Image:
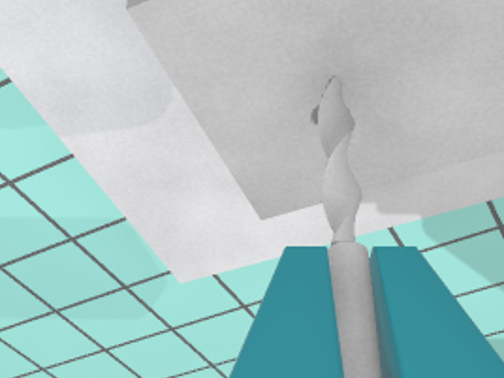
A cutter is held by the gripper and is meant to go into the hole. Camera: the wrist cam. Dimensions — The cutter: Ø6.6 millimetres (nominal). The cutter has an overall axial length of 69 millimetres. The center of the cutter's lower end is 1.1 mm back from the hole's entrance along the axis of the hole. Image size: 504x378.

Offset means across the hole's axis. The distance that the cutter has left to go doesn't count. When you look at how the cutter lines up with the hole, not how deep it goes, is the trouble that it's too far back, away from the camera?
No
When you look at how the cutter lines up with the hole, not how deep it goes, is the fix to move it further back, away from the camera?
Yes
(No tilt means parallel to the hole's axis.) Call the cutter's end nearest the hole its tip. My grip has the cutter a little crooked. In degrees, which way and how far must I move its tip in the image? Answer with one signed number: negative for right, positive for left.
2°
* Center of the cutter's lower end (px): (333, 89)
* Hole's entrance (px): (330, 116)
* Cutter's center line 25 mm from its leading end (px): (341, 189)
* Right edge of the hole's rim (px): (348, 113)
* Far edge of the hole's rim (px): (331, 129)
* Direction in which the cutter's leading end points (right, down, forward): [0.04, -0.78, 0.62]
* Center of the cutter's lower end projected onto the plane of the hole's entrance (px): (332, 85)
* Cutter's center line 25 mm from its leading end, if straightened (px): (345, 189)
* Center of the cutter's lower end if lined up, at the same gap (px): (330, 120)
